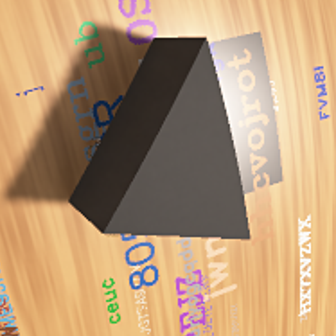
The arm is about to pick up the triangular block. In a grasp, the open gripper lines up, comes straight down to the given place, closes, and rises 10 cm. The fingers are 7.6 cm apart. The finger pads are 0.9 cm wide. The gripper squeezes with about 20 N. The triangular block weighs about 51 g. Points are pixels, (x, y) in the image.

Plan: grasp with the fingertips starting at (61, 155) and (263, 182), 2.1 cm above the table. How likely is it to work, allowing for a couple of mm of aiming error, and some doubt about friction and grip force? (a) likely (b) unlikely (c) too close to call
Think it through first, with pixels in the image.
Way in: clear.
The fingers overlap it by 1.4 cm from their tips.
Width at the pads: 4.1 cm
Once gripped, the pads press on it about 25° from head-on.
Weight: about 51 g
Center of mass: (166, 160), 0.2 cm horizontally from the middle of where it's gripped
The pads can hold that.
Answer: a
